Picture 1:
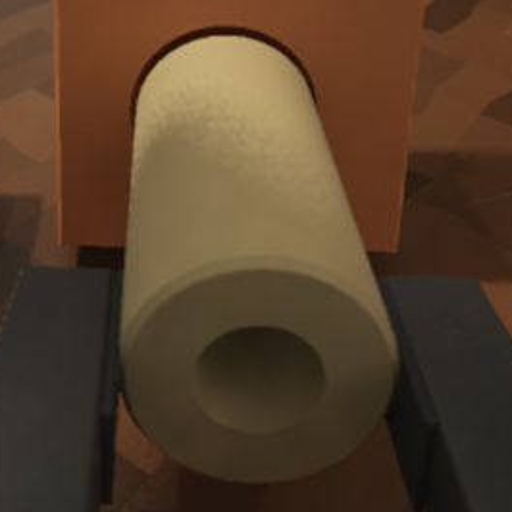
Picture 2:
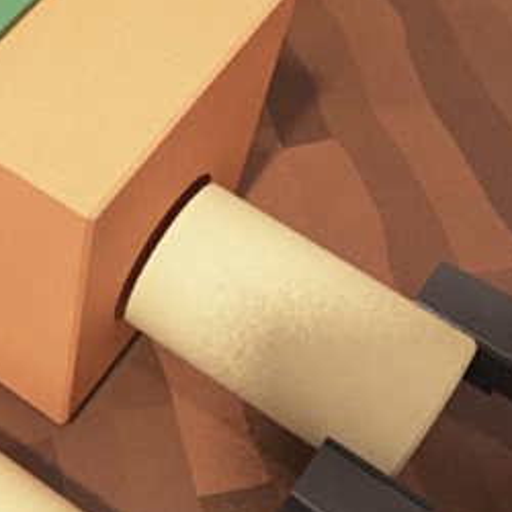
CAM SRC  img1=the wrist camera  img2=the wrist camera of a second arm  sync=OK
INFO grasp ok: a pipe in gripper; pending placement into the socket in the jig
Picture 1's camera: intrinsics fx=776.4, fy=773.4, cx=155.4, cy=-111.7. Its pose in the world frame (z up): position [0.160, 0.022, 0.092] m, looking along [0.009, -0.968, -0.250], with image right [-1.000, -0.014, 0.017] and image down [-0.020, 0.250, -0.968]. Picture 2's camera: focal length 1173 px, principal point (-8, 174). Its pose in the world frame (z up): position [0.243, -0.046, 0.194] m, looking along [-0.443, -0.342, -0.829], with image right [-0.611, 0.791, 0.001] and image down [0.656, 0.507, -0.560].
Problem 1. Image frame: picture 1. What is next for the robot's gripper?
It's lined up and straight, so slide it straight in.
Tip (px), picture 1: (224, 116)
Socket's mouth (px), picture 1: (223, 111)
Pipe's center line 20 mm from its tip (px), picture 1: (235, 203)
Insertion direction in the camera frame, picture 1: [0.01, -0.25, 0.97]
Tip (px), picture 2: (171, 253)
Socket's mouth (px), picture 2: (163, 248)
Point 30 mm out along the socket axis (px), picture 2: (329, 352)
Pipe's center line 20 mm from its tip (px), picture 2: (280, 322)
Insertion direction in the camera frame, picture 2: [-0.79, -0.51, 0.34]
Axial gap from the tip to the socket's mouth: 1.5 mm
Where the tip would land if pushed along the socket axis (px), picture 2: (163, 248)
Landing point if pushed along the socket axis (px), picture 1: (223, 111)

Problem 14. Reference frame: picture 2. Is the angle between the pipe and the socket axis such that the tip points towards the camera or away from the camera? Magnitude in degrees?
0°
